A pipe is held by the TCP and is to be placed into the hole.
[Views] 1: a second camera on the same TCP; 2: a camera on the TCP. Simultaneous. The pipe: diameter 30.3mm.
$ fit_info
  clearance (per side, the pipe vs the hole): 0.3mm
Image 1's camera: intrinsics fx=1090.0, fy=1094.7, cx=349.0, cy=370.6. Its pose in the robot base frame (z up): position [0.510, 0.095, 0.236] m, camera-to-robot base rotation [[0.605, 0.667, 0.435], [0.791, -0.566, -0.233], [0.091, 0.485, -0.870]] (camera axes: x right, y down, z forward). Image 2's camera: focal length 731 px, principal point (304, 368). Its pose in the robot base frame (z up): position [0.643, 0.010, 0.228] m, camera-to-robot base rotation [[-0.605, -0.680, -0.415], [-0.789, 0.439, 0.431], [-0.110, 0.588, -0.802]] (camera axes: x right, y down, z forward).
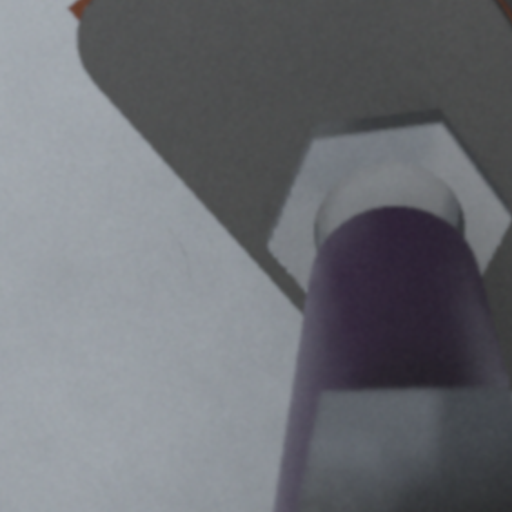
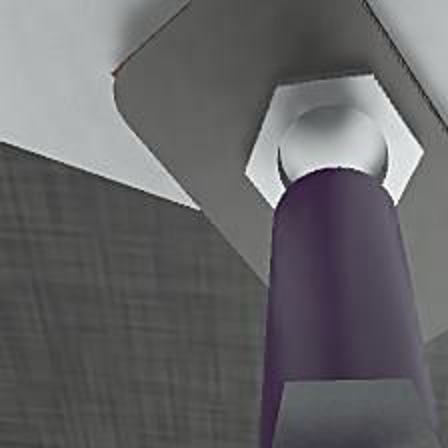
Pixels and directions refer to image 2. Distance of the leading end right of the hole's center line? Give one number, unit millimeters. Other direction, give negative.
+0.4
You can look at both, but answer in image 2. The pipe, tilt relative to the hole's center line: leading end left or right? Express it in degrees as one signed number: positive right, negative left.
-2
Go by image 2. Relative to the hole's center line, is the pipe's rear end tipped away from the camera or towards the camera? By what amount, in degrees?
8 deg away
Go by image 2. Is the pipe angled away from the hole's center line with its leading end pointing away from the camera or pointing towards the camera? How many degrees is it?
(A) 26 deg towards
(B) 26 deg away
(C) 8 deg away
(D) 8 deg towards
D
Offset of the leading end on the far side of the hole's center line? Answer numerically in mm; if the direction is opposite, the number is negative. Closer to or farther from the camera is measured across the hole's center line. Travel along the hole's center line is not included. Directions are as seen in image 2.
+5.1
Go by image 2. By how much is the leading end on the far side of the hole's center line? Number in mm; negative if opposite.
+5.1
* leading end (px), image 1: (394, 289)
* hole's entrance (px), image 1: (389, 234)
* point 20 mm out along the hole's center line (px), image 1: (394, 280)
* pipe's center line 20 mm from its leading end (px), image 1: (397, 334)
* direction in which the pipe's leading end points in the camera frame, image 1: [0.02, -0.42, 0.91]
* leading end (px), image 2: (335, 225)
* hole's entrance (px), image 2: (332, 162)
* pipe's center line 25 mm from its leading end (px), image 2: (339, 282)
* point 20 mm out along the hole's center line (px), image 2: (333, 186)
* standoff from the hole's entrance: 33.1 mm
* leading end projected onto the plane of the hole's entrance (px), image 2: (334, 180)
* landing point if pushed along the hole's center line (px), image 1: (387, 210)
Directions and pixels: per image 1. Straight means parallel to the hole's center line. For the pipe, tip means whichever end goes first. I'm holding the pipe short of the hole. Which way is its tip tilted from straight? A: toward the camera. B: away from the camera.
B
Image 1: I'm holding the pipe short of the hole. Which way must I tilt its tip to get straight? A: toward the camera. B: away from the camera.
A
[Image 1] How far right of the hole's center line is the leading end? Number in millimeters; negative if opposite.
0.0
